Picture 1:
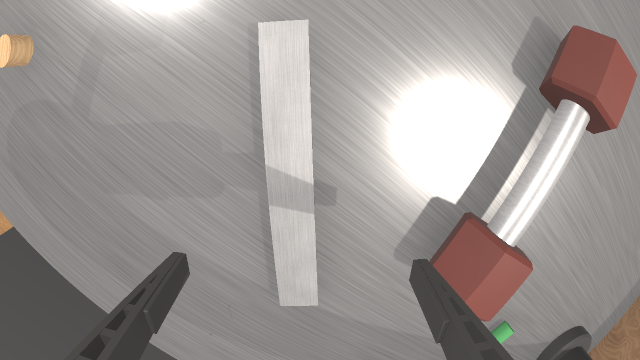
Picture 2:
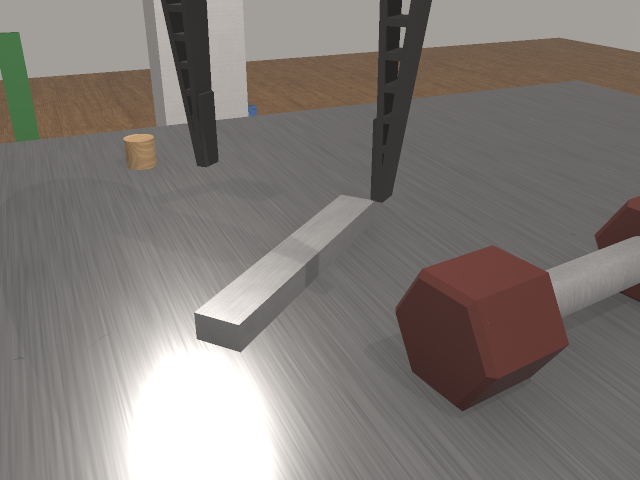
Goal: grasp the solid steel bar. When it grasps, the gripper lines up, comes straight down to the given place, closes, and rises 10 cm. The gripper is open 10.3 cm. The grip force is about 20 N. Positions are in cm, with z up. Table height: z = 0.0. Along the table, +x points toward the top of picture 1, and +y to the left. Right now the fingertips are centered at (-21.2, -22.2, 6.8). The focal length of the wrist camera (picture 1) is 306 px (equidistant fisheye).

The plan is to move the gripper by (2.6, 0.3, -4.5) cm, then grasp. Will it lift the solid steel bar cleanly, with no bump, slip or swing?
No
